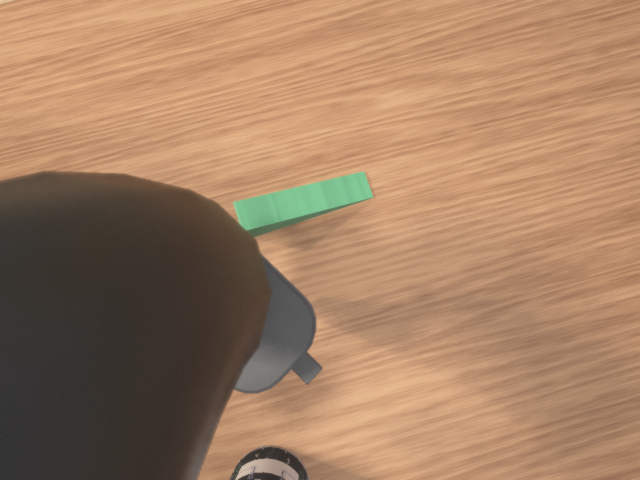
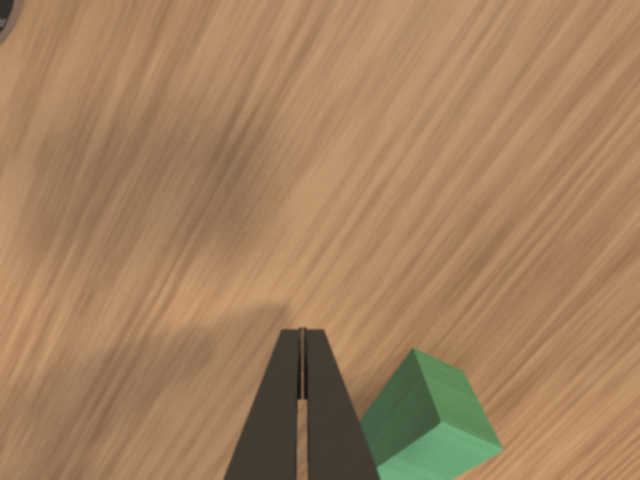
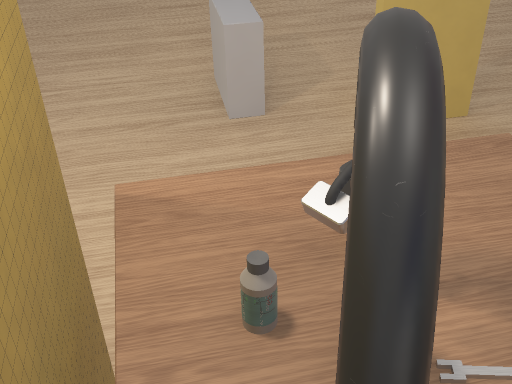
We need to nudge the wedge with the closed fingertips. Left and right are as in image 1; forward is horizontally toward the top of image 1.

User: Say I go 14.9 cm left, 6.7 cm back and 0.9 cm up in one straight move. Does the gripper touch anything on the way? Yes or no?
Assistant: Yes
